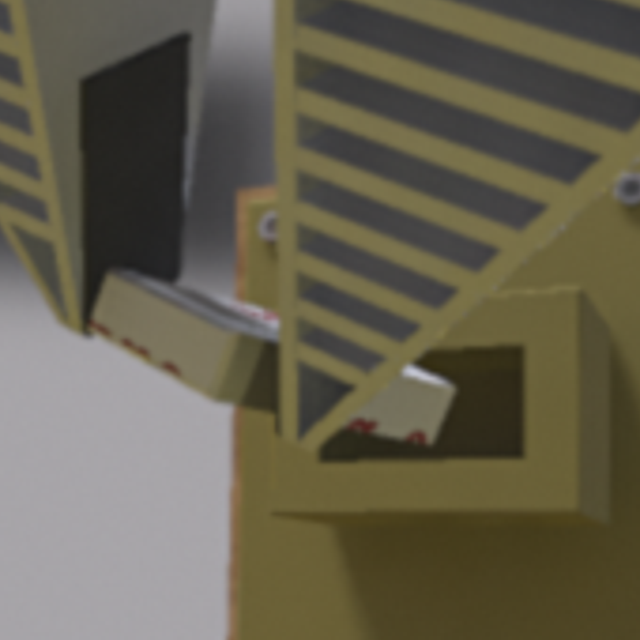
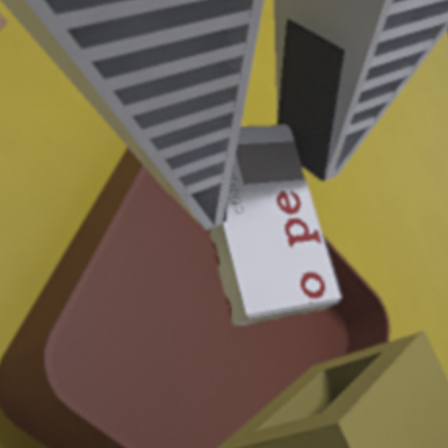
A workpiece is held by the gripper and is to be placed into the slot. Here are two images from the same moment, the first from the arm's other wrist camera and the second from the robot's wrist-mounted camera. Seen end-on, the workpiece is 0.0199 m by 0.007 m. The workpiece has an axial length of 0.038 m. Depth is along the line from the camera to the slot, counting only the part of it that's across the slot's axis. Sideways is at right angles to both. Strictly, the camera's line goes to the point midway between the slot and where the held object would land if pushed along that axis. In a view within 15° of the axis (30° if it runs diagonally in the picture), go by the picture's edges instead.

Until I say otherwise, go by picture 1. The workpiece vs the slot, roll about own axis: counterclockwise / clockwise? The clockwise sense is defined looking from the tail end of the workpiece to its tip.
clockwise

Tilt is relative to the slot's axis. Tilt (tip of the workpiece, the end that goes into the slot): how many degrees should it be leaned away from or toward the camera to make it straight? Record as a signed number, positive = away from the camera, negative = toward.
15°

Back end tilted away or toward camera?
away

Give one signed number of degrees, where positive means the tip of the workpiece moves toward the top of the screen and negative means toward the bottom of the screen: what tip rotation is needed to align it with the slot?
-8

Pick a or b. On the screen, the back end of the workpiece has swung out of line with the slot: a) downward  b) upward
a
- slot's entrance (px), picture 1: [418, 405]
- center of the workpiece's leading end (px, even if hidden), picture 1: [382, 385]
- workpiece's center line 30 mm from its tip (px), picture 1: [211, 343]
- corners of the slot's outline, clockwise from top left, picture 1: [319, 355], [525, 343], [525, 458], [317, 462]
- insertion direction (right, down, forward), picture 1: [0.42, 0.11, 0.90]
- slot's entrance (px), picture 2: [322, 388]
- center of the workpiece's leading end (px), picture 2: [288, 313]
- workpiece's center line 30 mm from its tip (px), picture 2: [248, 169]
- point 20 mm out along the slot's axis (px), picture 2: [277, 291]
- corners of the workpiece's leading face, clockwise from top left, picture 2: [237, 325], [249, 318], [337, 302], [322, 310]
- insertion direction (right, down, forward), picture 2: [0.43, 0.90, -0.03]
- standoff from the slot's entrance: 15.3 mm
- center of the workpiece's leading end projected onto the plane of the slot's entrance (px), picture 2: [323, 388]
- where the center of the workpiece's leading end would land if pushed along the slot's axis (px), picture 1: [418, 404]

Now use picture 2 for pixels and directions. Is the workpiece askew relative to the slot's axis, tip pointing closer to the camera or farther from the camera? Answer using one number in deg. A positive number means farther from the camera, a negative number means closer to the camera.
-14

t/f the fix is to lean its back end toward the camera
true
